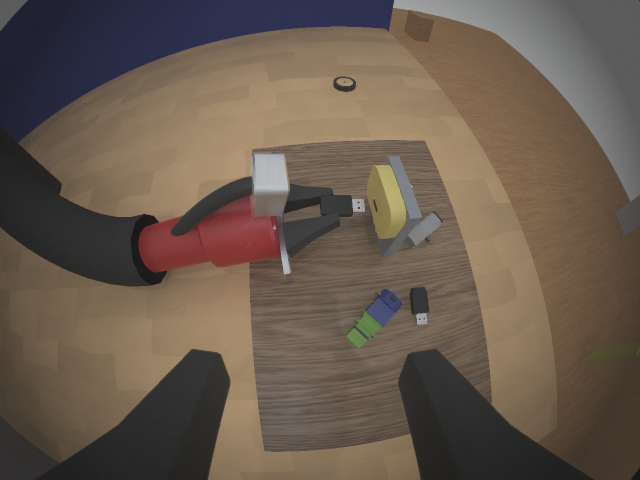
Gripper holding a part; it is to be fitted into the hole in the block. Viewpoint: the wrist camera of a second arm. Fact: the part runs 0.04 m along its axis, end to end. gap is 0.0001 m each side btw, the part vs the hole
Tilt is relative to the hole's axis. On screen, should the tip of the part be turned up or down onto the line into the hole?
up
